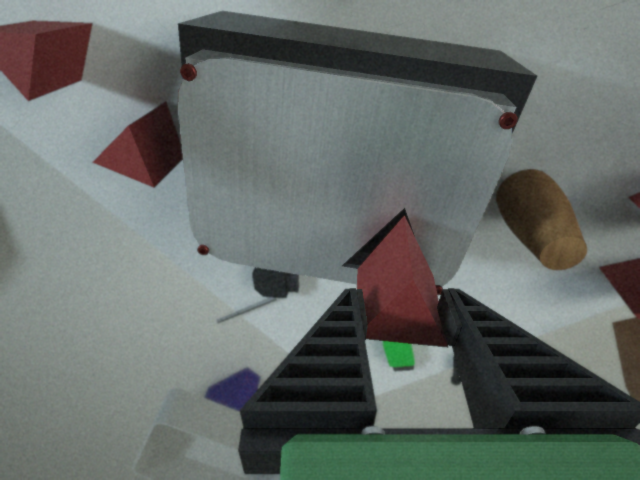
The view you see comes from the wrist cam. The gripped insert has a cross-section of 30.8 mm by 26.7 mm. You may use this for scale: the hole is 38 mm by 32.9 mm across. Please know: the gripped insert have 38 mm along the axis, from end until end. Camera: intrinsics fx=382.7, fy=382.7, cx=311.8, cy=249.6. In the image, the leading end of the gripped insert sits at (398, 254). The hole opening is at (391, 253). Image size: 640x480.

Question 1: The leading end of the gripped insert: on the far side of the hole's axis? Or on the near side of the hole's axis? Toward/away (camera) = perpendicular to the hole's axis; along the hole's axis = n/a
near side

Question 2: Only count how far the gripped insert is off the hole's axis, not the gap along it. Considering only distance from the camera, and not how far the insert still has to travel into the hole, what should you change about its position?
Move it farther from the camera

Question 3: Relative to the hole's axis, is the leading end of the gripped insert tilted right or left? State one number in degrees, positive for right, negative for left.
-1

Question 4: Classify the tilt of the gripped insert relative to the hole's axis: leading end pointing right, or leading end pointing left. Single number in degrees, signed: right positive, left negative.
-1

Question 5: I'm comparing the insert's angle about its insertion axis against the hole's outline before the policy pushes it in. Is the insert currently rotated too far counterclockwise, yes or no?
Yes.

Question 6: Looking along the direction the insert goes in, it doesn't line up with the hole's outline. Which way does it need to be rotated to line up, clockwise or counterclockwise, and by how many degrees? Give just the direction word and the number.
clockwise 6

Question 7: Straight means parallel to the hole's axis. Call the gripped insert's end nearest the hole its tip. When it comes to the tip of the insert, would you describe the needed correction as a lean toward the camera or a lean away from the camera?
Toward

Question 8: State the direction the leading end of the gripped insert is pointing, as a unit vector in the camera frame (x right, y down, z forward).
[0.13, -0.56, 0.82]

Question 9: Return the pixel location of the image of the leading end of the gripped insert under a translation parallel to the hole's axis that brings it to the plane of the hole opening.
(397, 250)

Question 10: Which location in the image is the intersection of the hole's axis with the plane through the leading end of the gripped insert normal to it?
(391, 257)
